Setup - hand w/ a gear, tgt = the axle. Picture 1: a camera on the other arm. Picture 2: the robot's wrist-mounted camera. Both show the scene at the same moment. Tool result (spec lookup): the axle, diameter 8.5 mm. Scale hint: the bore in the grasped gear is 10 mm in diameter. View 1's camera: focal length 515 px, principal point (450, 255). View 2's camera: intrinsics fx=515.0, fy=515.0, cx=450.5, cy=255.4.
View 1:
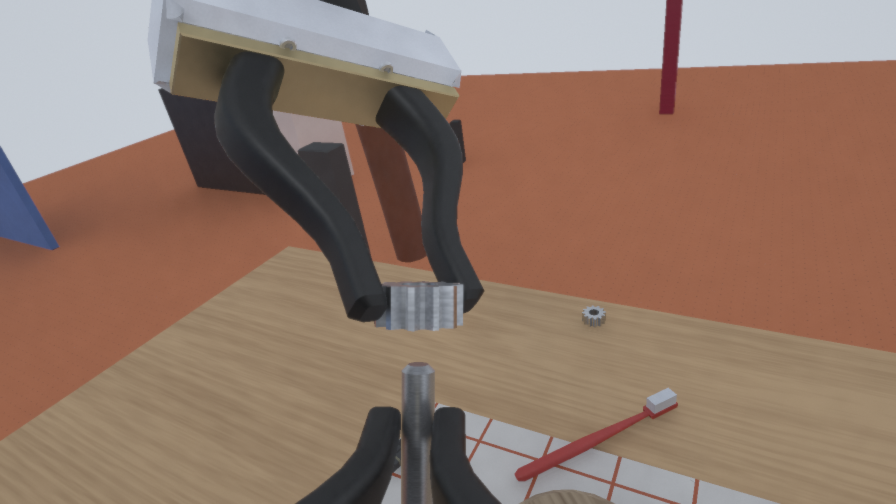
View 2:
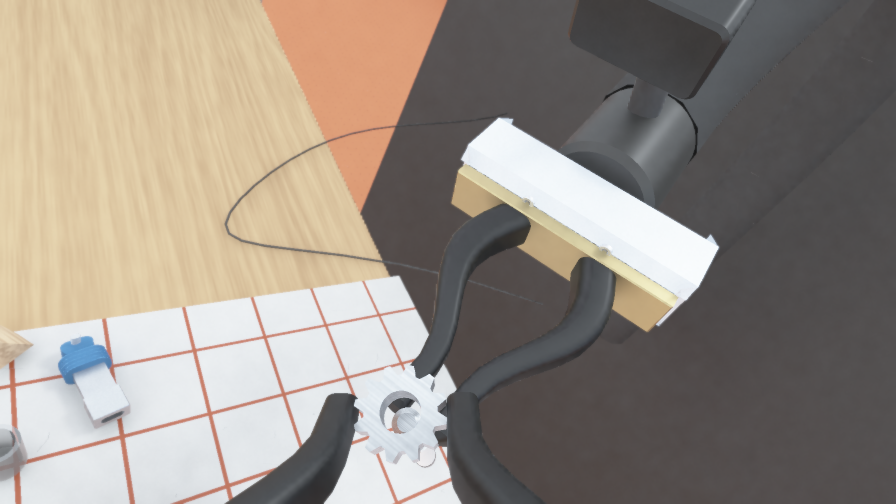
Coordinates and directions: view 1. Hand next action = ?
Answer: It's lined up and straight, so guide it straight on.
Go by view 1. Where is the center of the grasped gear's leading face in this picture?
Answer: (418, 324)
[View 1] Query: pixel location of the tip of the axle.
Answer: (418, 364)
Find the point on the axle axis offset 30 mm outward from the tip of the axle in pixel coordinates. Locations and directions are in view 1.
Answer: (418, 245)
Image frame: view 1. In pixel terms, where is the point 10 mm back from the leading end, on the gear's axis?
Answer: (418, 284)
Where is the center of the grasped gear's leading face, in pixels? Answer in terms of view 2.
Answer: (403, 417)
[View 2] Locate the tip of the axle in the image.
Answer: (406, 422)
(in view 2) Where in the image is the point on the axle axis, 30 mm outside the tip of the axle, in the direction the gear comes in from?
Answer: (396, 405)
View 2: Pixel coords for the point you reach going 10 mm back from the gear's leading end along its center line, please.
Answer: (400, 411)
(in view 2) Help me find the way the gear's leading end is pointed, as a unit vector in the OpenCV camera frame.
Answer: [-0.01, 0.42, 0.91]
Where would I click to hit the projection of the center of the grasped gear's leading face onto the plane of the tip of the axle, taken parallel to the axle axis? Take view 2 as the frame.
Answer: (406, 422)
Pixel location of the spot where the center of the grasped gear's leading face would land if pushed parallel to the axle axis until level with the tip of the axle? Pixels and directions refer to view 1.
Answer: (418, 364)
